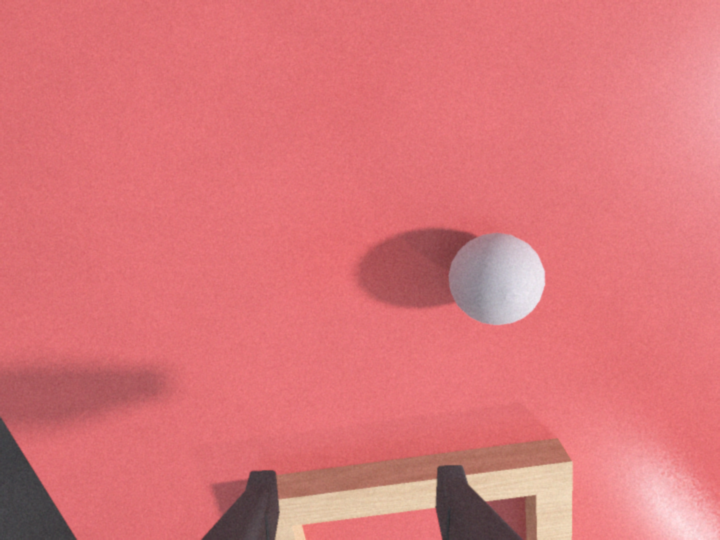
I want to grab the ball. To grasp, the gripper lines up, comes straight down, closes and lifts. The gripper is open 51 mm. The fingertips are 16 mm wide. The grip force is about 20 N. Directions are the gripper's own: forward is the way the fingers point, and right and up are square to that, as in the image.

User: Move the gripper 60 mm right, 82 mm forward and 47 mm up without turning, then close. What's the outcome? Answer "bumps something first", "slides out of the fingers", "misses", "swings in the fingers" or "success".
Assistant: success

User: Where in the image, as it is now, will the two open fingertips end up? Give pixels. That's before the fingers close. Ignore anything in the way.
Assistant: (427, 267) and (539, 265)

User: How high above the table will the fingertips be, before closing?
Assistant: 4 mm
